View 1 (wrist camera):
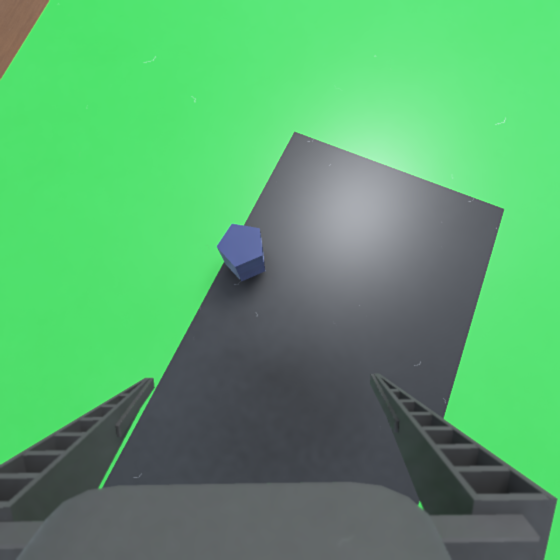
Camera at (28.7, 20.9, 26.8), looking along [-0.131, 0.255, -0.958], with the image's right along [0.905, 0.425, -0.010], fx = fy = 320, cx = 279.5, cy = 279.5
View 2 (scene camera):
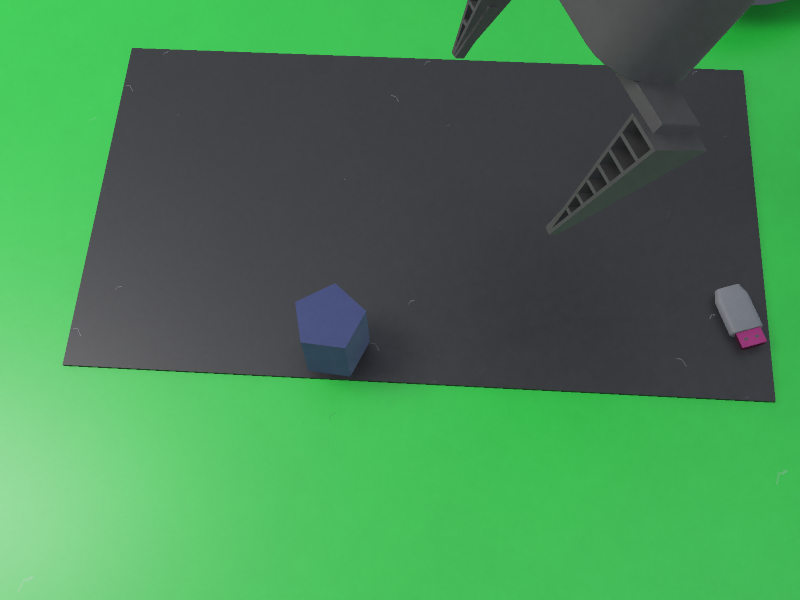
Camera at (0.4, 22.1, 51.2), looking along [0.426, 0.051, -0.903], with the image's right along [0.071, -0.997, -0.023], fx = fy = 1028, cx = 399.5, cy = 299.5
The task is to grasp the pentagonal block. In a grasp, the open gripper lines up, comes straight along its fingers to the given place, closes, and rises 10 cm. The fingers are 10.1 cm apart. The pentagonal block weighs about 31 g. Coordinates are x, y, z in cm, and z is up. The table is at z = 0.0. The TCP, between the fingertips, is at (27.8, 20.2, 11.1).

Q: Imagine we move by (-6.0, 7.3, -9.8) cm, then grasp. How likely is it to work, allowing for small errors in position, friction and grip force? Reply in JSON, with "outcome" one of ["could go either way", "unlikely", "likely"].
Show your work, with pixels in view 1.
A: Open fingertips: (184, 266) and (303, 263)
Their height above the table: 1.3 cm
Way in: clear.
The fingers overlap it by 2.6 cm from their tips.
Width at the pads: 3.1 cm
Once gripped, the pads press on it about 20° from head-on.
Weight: about 31 g
Center of mass: (244, 253)
The pads can hold that.
Answer: {"outcome": "likely"}

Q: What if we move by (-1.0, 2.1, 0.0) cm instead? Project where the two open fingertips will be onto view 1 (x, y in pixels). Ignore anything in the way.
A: (158, 333) and (364, 329)

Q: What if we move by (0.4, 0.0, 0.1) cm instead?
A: (161, 386) and (378, 382)

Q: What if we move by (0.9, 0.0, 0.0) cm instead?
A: (170, 391) and (388, 387)

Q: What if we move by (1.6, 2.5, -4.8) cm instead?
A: (227, 354) and (388, 351)

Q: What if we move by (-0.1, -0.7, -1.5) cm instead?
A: (157, 393) and (355, 389)

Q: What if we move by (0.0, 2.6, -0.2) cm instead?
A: (183, 332) and (387, 328)

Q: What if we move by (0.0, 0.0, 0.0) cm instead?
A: (154, 382) and (369, 378)

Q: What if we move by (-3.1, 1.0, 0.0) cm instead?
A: (110, 335) and (316, 331)
